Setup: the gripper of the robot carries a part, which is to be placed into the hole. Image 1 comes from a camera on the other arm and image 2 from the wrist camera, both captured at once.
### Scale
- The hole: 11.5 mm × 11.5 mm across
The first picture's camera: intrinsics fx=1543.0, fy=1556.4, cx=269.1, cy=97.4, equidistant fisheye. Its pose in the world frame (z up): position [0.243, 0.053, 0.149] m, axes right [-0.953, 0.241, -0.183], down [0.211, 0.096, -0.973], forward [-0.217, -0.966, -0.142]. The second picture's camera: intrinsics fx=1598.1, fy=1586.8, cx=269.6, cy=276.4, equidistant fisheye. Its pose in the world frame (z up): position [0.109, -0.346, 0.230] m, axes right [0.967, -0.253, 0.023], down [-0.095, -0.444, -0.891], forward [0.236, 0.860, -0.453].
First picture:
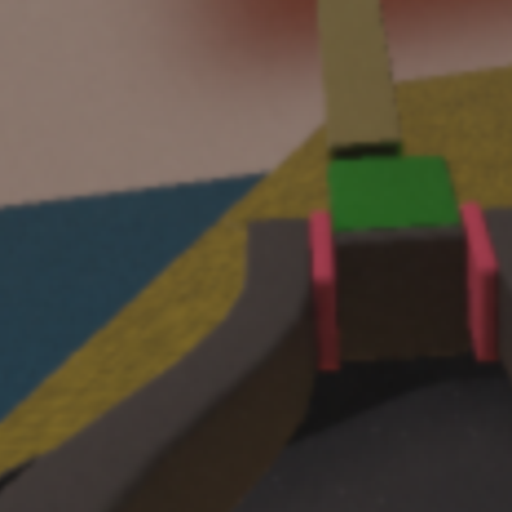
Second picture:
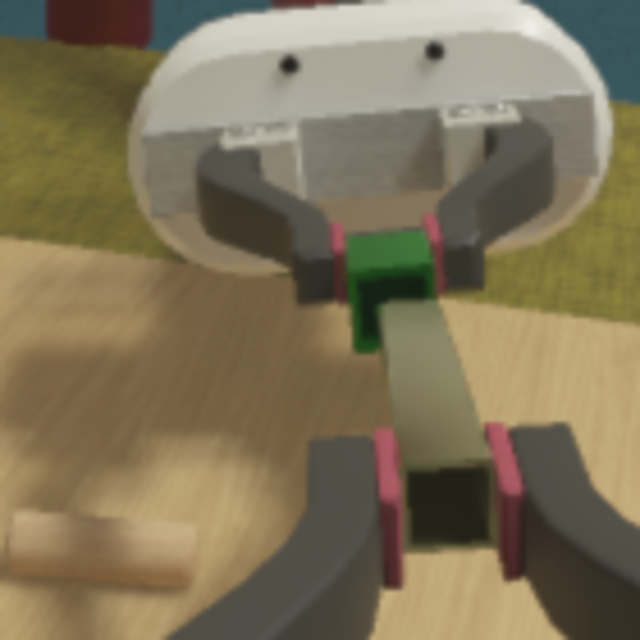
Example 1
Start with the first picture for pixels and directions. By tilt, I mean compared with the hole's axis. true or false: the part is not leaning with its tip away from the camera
false
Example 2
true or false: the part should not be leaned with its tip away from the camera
true
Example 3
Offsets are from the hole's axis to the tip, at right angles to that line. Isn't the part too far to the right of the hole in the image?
No
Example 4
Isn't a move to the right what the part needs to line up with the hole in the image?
Yes
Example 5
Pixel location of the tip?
(367, 176)
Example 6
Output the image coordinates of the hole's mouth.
(388, 214)
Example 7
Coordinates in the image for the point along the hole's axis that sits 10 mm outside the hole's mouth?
(384, 184)
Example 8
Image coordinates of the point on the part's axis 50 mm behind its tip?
(350, 24)
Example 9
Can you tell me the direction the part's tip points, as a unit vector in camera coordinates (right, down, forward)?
[0.00, 0.44, -0.90]
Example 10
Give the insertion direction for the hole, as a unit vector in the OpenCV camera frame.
[-0.01, 0.32, -0.95]
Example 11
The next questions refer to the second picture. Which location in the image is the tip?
(410, 332)
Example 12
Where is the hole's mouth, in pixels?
(394, 309)
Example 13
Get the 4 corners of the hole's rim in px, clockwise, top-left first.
(356, 279), (425, 273), (430, 338), (362, 344)
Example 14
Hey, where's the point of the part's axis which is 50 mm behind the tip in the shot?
(427, 409)
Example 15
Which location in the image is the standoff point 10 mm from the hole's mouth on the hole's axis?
(396, 328)
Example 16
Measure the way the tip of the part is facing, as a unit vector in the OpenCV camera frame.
[0.04, -0.16, 0.99]
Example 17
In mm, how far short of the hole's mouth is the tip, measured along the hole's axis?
12.8 mm
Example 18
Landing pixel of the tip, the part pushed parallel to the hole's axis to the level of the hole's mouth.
(406, 307)
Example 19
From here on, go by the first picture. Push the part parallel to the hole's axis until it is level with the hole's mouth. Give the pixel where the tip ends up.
(372, 214)
